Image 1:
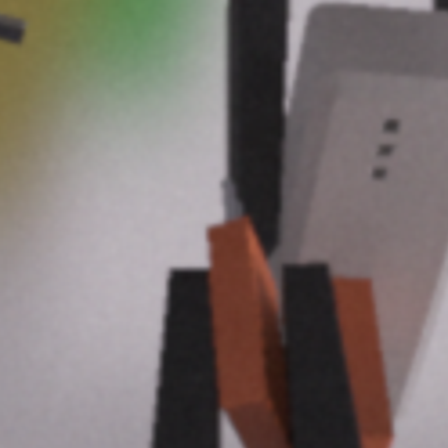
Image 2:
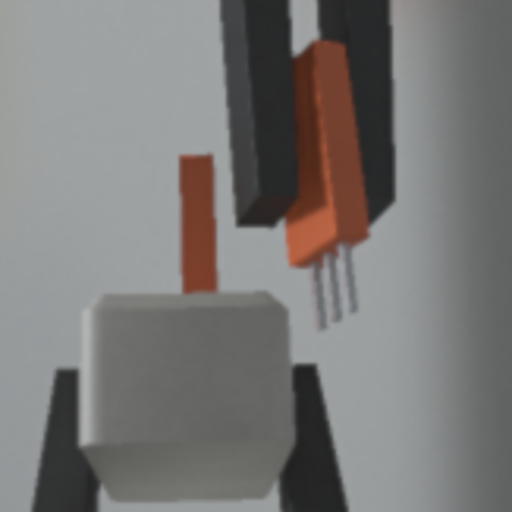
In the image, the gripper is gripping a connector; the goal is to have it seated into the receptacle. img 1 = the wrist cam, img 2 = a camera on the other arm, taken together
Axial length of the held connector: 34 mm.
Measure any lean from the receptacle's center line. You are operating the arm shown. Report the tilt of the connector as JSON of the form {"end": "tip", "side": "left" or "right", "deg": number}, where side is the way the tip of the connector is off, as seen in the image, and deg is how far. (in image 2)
{"end": "tip", "side": "right", "deg": 3}
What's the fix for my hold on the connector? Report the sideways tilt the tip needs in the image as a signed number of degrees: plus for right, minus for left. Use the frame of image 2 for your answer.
-3°
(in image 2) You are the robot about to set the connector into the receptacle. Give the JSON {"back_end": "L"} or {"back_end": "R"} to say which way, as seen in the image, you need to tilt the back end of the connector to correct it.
{"back_end": "R"}
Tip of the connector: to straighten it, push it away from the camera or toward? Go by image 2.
Away
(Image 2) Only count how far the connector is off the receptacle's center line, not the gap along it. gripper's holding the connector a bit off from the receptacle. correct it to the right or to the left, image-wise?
to the left
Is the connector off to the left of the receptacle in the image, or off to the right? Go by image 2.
It's off to the right.
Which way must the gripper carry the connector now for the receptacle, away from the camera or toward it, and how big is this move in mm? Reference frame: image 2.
Toward the camera, 10 mm.
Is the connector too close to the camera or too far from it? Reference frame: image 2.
Too far
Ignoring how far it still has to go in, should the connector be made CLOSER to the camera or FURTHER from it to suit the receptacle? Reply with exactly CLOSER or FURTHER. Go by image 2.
CLOSER
